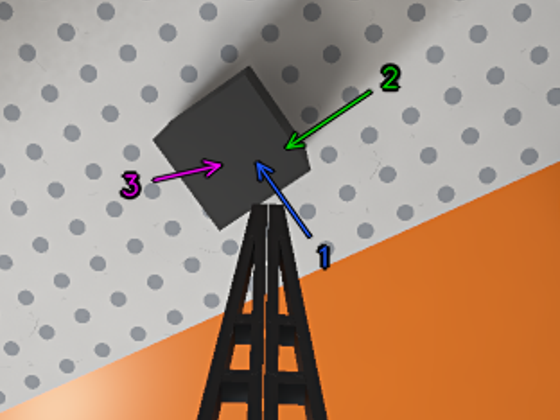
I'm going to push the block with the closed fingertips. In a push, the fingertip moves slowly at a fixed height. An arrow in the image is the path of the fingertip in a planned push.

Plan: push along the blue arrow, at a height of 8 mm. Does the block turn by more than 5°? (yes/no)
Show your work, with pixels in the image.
The push goes from (309, 236) to (257, 163).
In the image, it goes mostly up.
The center of mass is at (235, 142). Projected to the push's height, it's at (237, 135).
The push's line passes through the center of mass.
Pushing up, through the center of mass, slides it with almost no turn.
Answer: no
